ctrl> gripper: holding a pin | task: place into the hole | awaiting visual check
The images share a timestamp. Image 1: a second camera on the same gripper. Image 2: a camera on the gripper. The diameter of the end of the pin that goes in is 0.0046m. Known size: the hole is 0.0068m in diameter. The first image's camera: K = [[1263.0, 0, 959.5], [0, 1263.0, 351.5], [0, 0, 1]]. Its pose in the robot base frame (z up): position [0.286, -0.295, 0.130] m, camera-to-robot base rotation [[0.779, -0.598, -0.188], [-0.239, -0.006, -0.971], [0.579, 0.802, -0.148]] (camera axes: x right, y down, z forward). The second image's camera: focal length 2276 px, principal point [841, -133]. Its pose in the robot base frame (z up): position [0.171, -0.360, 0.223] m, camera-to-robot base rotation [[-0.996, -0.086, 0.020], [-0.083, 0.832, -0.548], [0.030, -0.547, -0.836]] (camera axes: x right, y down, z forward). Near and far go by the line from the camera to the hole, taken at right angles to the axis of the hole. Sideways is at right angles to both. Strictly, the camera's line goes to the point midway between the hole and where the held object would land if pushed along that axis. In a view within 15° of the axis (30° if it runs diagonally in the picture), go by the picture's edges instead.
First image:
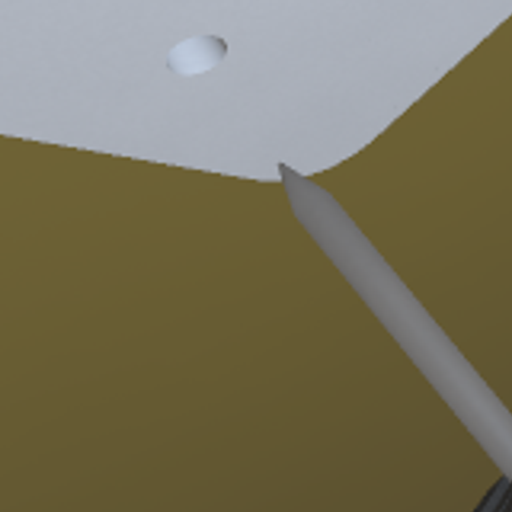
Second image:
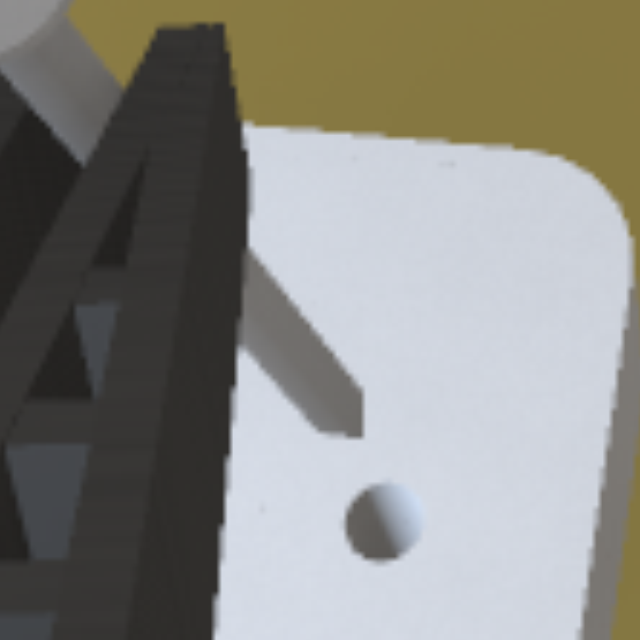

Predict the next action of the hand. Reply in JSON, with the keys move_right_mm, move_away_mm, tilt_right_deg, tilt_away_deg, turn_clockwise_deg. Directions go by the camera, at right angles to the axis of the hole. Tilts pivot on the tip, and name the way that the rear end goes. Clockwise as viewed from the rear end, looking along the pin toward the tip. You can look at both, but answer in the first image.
{"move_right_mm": -1.2, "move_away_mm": -1.6, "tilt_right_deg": -5, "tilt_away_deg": 5, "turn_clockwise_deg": 0}
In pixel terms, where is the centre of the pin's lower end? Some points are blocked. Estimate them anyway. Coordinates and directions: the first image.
[279, 164]
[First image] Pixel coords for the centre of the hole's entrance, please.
[196, 55]
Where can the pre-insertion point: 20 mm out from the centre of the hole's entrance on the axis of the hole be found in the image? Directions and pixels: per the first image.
[282, 188]
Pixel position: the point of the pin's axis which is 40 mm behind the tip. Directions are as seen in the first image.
[483, 414]
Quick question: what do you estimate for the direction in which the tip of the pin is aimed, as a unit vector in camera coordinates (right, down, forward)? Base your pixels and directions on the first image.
[-0.67, -0.72, 0.19]
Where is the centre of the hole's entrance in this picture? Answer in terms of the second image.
[384, 521]
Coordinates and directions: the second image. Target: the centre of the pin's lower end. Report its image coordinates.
[359, 434]
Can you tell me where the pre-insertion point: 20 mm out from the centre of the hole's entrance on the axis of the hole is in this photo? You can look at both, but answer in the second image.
[349, 443]
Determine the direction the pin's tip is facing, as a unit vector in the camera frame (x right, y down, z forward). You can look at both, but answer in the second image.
[0.10, 0.54, 0.84]
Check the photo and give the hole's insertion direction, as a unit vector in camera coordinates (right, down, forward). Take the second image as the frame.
[-0.03, 0.55, 0.84]
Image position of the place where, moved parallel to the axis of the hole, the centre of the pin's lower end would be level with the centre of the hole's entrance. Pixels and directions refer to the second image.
[387, 498]
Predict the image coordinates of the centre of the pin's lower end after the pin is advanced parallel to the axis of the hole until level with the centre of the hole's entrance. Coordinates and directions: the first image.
[211, 58]
